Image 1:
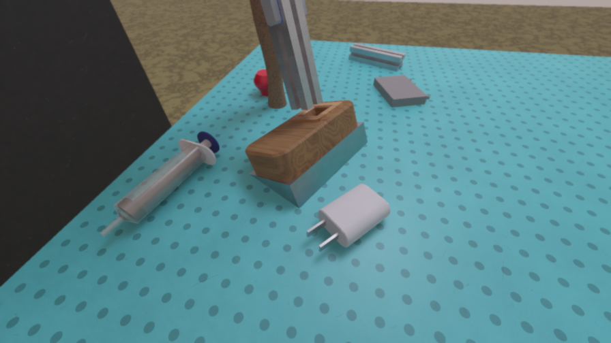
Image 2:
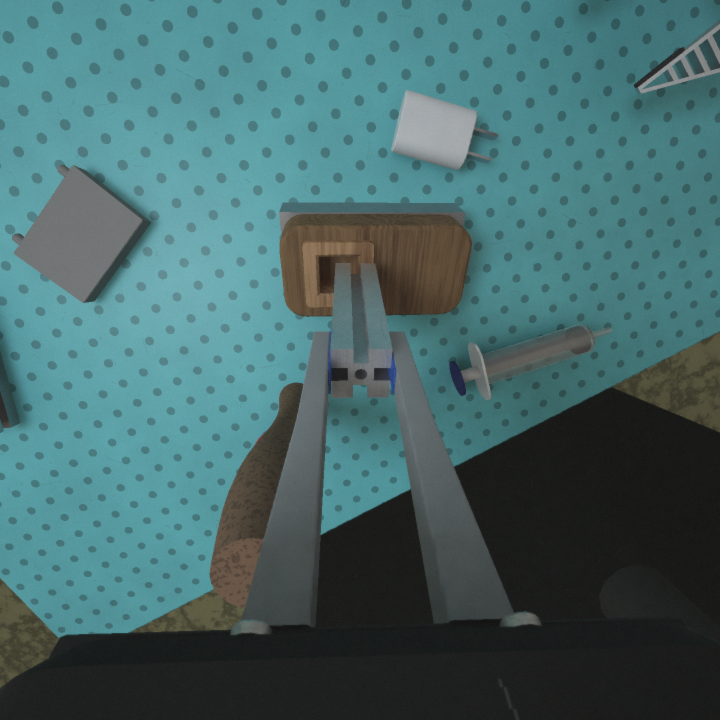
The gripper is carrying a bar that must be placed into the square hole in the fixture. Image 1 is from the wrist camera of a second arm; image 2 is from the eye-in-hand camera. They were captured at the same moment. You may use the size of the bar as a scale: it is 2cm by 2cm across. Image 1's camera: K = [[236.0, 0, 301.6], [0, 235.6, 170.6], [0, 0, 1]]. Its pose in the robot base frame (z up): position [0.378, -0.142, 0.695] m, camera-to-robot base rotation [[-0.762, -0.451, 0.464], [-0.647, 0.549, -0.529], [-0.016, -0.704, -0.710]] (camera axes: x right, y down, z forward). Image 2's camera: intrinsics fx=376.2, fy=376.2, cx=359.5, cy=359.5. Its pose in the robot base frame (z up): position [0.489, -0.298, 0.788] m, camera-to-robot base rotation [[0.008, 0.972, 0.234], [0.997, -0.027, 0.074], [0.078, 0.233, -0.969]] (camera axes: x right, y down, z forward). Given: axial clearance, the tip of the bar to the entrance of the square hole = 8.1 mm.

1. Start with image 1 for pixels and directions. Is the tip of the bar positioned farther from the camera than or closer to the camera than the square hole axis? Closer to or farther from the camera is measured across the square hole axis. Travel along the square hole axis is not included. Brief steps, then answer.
Image 1: tip at (307, 105), square hole at (315, 110)
Image 2: tip at (355, 281), square hole at (338, 276)
Let g be the gap along the axis, d the offset away from image 1's camera, and s the offset to the right in image 1
s ≈ -5.6 mm
In image 1 it looks 6.1 mm out along the axis: 0.96 g + 0.28 d = 6.1
In image 2 it looks 8.2 mm across the axis (right is positive): -0.74 d - 0.67 s = 8.2
Solving: g = 8.1 mm, d = -6.0 mm
Answer: closer

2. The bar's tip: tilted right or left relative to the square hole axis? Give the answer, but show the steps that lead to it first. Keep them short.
Tip at (307, 105)
50 mm back along its center line: (291, 42)
If it were straight, that would be at (287, 43)
The difference has a component of 4.0 px right
At about 1.32 px/mm, that's 4.0 / 1.32 = 3.0 mm
Its tail end leans asin(3.0 / 50) = 3° that way, so its tip points left
Answer: left

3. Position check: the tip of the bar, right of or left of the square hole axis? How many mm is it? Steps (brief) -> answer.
Tip at (307, 105), square hole at (315, 110)
Gap along the axis ≈ 8.1 mm
Pushed straight in, it lands at (309, 114)
Its miss has a component of 6.4 px left
Scale that way ≈ 1.13 px/mm
Offset = 6.4 / 1.13 = 5.7 mm
Answer: 5.7 mm left
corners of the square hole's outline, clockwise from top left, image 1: (299, 115), (313, 106), (331, 105), (316, 115)
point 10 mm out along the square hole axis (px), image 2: (339, 284)
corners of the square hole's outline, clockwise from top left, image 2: (318, 257), (358, 257), (358, 293), (320, 294)
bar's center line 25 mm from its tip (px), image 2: (356, 302)
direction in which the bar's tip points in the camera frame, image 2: [-0.03, -0.55, 0.84]
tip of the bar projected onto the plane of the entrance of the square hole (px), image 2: (354, 275)
